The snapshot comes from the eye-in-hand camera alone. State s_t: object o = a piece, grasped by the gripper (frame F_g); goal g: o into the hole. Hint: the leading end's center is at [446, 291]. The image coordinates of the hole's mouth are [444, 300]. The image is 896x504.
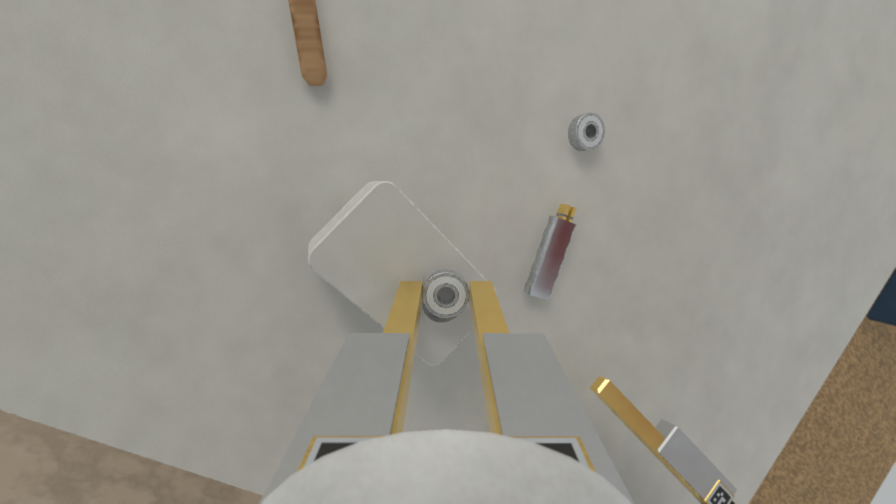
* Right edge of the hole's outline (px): [465, 298]
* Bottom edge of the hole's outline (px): [444, 322]
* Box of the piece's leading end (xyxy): [423, 269, 468, 313]
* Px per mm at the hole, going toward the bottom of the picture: 1.8
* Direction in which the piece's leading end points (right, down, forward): [0.01, -0.14, 0.99]
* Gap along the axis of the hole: 5 mm
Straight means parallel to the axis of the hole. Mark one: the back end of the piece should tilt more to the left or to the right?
right
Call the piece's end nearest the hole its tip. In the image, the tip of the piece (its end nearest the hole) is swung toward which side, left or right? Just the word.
right
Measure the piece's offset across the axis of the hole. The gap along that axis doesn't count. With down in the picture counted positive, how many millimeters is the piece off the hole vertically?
-7 mm
